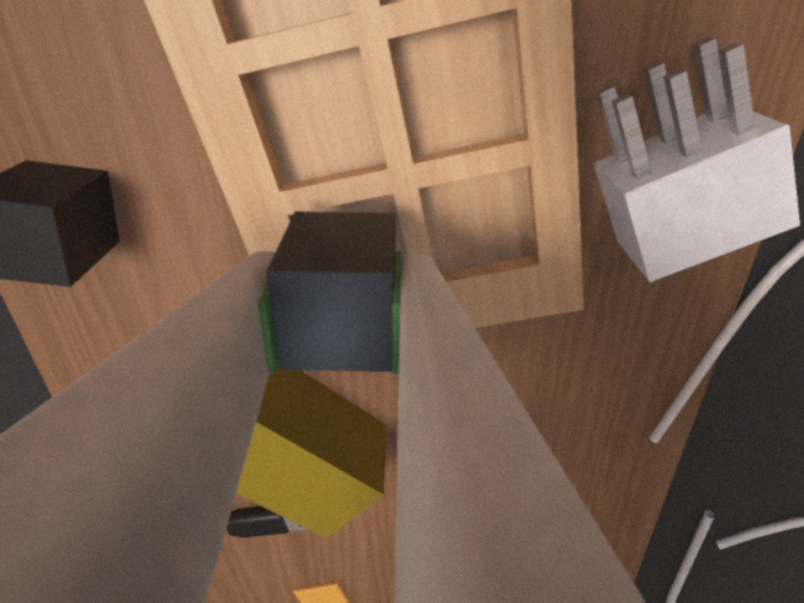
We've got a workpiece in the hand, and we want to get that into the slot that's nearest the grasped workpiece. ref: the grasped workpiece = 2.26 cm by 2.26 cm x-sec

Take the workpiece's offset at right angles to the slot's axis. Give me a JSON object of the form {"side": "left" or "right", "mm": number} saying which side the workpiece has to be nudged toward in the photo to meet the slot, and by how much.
{"side": "right", "mm": 1}
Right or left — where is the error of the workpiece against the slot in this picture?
Left
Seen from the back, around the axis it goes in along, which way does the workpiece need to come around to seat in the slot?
Counterclockwise
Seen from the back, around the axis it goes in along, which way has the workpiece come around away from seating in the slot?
Clockwise
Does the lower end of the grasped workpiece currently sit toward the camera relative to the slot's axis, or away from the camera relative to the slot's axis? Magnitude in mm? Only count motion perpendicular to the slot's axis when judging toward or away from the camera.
3 mm toward
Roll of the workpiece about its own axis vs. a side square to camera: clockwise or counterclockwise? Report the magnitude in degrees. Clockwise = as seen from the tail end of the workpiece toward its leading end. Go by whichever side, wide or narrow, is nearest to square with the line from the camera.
13° counterclockwise
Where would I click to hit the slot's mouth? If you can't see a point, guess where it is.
(354, 252)
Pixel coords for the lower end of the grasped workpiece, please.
(347, 257)
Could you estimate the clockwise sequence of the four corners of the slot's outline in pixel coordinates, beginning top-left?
(287, 215), (393, 193), (415, 287), (319, 305)
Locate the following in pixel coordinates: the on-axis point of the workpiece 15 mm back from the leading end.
(340, 289)
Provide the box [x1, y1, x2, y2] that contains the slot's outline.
[287, 193, 415, 305]
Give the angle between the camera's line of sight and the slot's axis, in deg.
27
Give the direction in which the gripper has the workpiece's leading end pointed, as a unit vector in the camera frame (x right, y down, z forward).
[0.01, -0.53, 0.85]
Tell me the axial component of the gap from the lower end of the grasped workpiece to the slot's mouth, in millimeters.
8
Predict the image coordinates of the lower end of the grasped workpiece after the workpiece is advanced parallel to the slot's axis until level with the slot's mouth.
(350, 242)
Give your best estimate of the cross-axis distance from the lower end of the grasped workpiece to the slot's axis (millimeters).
3
